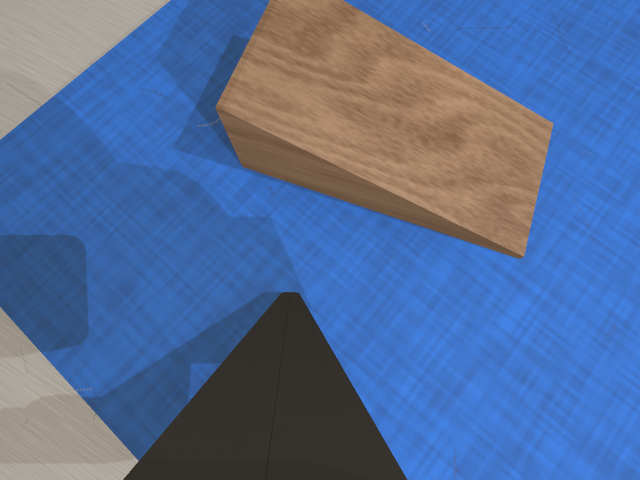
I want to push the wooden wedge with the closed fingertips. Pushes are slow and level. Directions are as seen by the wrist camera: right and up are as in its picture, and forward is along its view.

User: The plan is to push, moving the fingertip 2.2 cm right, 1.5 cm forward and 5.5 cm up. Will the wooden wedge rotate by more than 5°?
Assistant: No

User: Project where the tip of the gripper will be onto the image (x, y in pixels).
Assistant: [360, 127]
